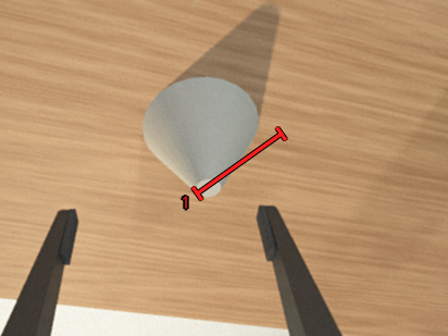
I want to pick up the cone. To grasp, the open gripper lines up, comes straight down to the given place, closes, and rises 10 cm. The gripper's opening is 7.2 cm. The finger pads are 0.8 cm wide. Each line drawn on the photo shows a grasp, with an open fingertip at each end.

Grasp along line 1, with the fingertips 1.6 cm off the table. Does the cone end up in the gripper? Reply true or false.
false
